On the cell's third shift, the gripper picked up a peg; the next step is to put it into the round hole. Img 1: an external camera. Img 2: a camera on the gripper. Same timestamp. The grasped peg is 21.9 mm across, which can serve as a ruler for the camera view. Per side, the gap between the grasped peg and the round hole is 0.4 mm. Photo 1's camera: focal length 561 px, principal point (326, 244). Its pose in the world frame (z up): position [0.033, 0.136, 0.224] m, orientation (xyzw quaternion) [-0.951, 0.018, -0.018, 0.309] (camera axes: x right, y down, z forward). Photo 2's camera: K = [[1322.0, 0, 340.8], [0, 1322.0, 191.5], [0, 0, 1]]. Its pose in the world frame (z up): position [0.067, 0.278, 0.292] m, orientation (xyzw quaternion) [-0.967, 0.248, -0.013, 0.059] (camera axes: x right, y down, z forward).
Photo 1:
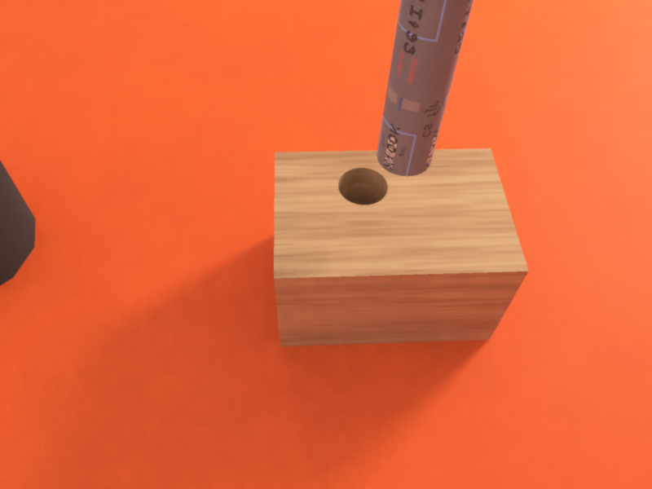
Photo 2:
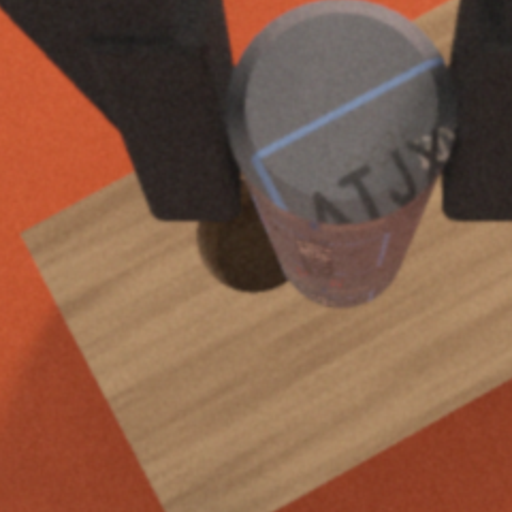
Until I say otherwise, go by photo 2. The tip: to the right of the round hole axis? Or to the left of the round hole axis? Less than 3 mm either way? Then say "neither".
right
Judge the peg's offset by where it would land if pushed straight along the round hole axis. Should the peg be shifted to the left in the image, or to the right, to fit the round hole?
It should be shifted to the left.
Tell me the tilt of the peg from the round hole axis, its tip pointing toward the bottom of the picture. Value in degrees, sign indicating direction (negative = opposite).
2
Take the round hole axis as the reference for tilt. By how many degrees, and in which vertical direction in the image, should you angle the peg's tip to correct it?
2° up
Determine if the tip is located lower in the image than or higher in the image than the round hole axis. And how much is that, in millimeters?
lower, 4.5 mm
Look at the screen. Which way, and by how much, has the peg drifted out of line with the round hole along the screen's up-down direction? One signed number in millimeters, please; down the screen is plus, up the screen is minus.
+4.5 mm
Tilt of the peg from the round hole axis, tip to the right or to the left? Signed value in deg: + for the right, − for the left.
0
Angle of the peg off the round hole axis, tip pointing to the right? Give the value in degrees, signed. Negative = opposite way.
0
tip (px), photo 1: (403, 160)
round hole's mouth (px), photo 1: (362, 186)
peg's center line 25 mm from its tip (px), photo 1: (413, 110)
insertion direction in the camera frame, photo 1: [-0.02, 0.59, 0.81]
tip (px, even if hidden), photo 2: (341, 246)
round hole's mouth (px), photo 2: (253, 235)
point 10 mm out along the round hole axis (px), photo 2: (250, 230)
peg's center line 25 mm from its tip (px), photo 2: (341, 227)
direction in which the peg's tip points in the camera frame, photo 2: [0.00, 0.16, 0.99]
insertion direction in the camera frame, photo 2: [0.00, 0.12, 0.99]
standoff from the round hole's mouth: 28.6 mm
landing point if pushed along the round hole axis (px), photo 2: (342, 258)
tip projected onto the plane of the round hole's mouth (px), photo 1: (394, 206)
